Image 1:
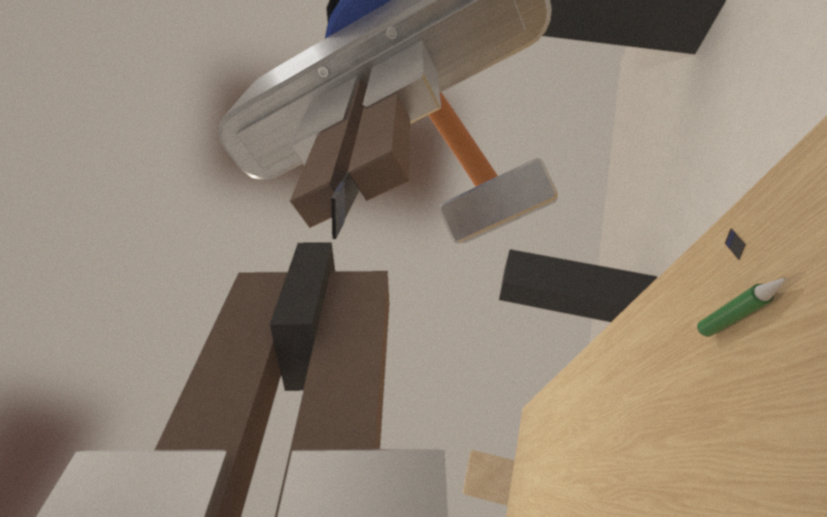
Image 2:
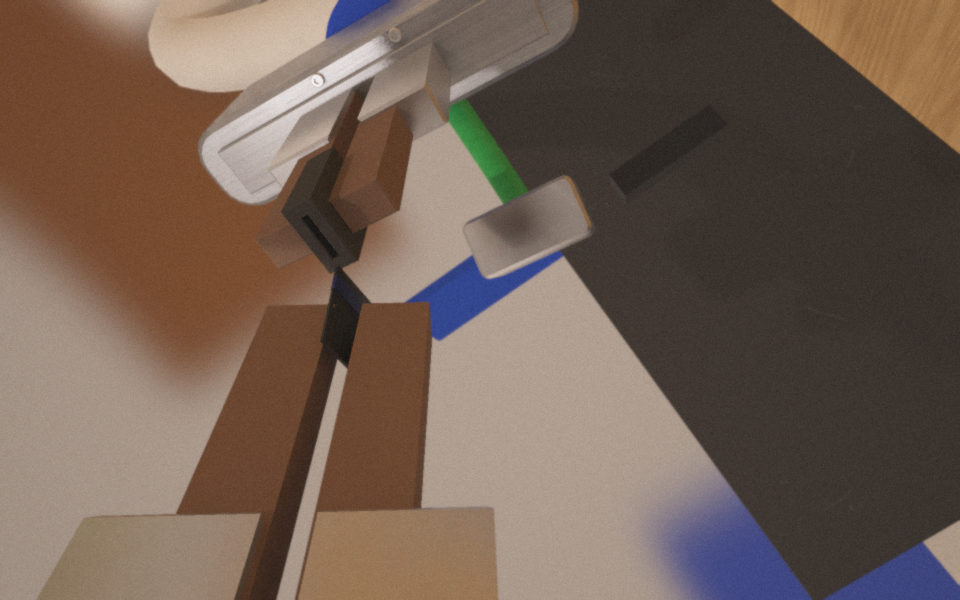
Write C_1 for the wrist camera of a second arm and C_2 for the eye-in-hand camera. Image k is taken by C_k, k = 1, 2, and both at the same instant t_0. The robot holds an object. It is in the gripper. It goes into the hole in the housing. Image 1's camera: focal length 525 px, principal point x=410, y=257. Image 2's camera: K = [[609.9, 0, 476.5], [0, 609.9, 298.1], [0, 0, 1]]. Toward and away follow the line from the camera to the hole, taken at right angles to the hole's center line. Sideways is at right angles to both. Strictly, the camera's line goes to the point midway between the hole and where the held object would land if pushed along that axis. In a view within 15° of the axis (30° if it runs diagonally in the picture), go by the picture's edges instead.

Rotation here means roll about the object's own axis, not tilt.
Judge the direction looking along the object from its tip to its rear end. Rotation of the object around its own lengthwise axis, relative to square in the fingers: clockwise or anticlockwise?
clockwise
